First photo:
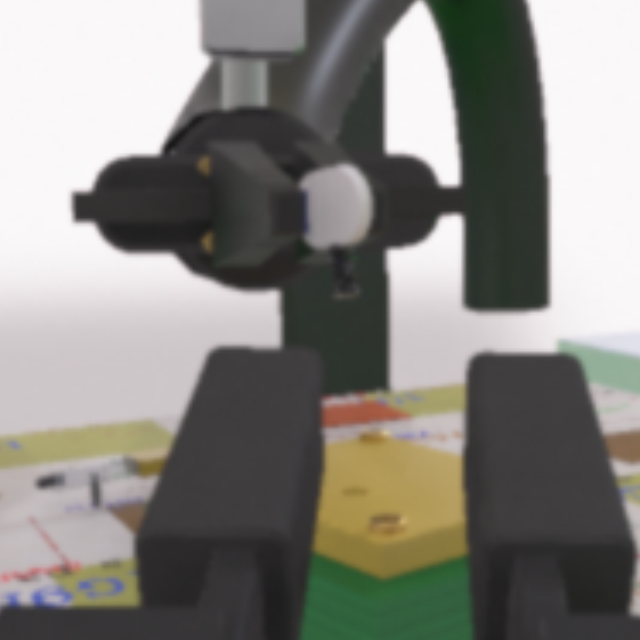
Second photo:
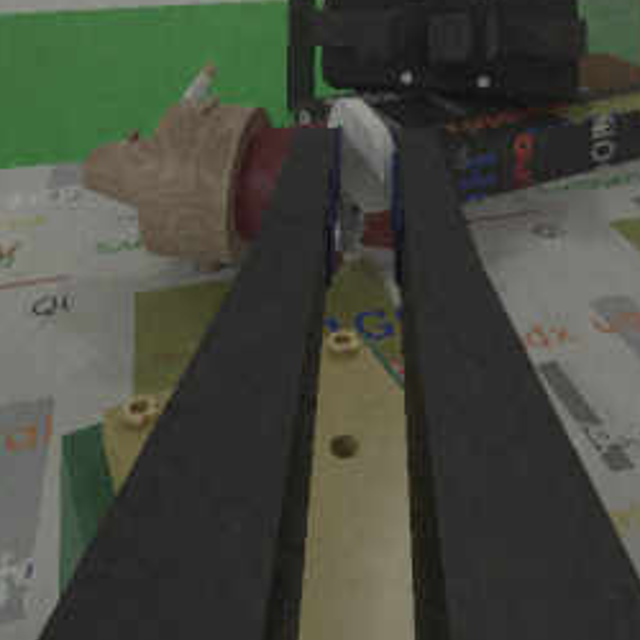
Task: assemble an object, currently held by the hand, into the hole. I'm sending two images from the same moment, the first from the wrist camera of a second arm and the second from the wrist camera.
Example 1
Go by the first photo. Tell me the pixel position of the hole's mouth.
(354, 491)
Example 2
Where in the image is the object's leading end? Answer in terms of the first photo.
(346, 296)
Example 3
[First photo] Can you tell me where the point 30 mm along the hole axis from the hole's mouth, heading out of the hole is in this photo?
(351, 344)
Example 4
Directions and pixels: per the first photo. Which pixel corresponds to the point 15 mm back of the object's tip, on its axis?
(334, 220)
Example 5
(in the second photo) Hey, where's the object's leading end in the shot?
(348, 245)
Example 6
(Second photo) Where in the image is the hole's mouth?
(344, 446)
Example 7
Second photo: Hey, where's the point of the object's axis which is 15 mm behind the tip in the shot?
(358, 166)
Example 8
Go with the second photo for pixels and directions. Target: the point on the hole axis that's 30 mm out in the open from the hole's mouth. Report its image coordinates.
(347, 280)
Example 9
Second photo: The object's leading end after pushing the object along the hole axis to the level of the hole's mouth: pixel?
(344, 466)
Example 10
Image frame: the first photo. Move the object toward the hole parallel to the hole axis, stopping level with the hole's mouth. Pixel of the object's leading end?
(350, 486)
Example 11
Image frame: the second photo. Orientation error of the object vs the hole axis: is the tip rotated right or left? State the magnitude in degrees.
6° left
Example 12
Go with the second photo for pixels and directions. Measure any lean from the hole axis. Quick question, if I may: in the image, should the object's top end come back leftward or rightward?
It should come back 6° leftward.
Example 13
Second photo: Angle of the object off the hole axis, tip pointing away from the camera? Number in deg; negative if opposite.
8
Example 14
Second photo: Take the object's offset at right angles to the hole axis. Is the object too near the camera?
Yes
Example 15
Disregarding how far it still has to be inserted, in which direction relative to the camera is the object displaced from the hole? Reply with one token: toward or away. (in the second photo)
toward
